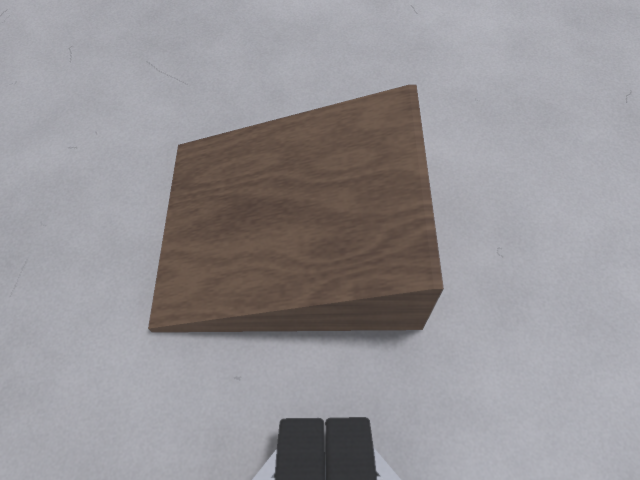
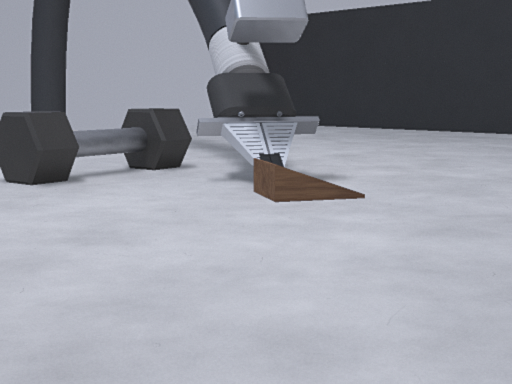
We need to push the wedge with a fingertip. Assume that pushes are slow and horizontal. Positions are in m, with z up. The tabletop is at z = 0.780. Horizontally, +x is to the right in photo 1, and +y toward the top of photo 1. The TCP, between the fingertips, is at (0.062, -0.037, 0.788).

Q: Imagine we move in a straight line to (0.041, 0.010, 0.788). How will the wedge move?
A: It slides, and turns clockwise by about 20° (seen from above).
